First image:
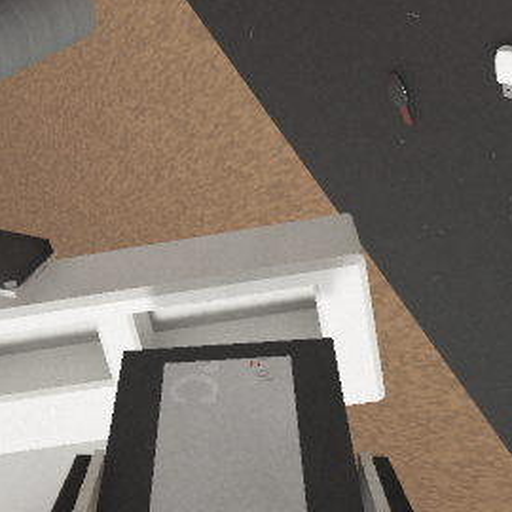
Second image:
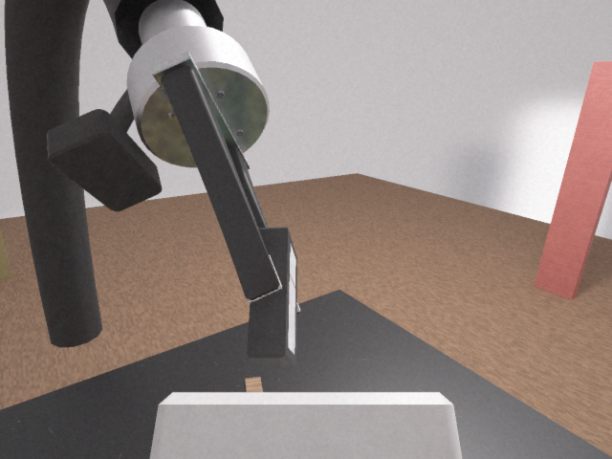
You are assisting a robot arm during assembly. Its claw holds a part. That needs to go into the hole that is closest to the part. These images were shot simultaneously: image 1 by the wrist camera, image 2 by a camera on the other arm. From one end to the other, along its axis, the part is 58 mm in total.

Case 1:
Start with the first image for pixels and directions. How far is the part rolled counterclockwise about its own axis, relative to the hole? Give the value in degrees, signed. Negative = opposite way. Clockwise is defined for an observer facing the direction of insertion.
-6

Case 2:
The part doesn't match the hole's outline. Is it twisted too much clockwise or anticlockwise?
clockwise

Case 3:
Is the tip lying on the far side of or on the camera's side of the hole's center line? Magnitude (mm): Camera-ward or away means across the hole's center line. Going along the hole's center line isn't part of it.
camera's side, 8.4 mm

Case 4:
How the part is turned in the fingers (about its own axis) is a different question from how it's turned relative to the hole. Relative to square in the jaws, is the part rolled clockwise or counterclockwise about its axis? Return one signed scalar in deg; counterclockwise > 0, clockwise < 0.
5
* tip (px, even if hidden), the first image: [231, 372]
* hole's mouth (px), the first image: [229, 334]
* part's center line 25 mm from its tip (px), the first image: [231, 497]
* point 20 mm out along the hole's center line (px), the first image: [230, 411]
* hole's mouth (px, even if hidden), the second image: [291, 412]
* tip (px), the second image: [273, 363]
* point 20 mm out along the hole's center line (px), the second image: [292, 360]
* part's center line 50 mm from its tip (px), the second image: [277, 256]
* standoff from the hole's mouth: 19.1 mm
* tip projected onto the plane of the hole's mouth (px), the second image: [272, 412]
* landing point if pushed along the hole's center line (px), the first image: [229, 301]
